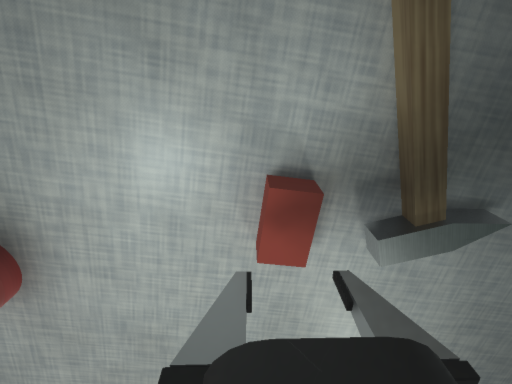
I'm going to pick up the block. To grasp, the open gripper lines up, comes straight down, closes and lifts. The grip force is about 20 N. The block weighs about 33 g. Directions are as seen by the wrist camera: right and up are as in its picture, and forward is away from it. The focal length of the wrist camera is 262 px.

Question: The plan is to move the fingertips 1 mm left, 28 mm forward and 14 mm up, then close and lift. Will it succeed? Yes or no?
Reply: No
